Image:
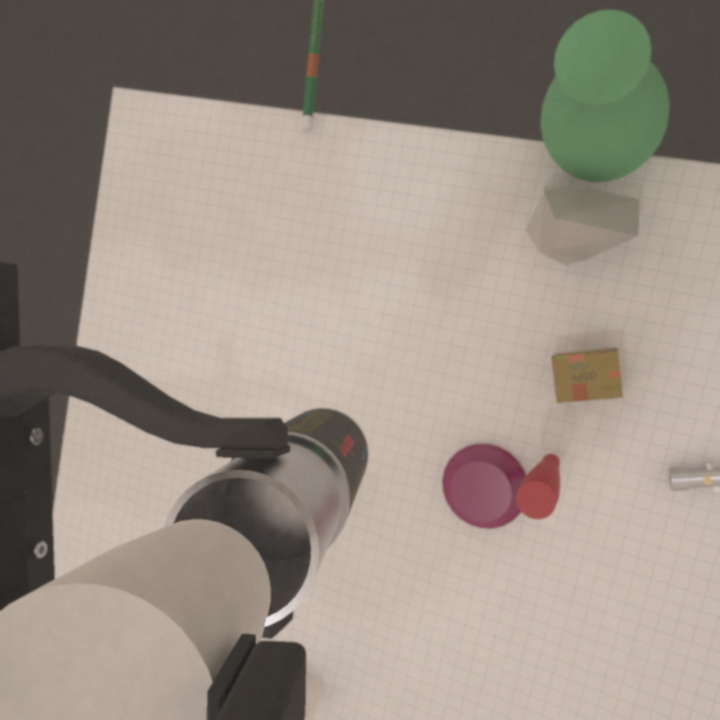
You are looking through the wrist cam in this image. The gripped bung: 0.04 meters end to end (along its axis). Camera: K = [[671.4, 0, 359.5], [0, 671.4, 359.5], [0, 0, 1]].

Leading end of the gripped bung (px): (198,591)
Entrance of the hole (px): (239,550)
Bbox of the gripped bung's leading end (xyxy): [128, 519, 270, 663]
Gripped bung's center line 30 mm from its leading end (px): (123,676)
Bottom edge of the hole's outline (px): (239,622)
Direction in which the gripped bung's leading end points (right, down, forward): [0.08, -0.01, 1.00]
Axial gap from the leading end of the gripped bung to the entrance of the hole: 21.5 mm
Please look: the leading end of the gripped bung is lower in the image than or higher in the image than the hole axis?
Lower
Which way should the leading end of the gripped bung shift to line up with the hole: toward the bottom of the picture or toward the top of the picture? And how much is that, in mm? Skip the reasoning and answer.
Up, 0.8 mm
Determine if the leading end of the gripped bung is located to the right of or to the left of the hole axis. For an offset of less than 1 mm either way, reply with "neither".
Left
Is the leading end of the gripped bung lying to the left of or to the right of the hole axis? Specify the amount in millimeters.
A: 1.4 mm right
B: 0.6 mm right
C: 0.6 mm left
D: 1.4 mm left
D
